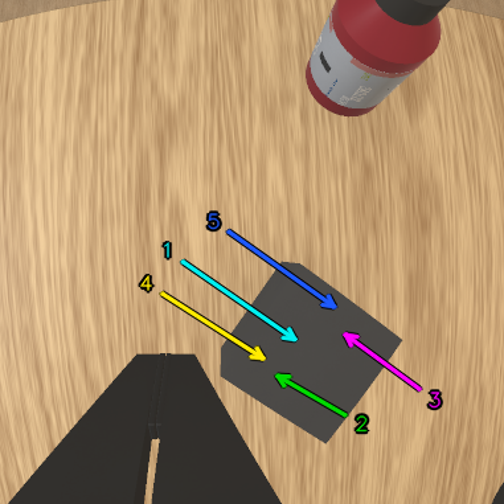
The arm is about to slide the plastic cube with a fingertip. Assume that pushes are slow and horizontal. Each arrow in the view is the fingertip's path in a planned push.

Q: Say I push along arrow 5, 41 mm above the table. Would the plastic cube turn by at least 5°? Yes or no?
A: Yes
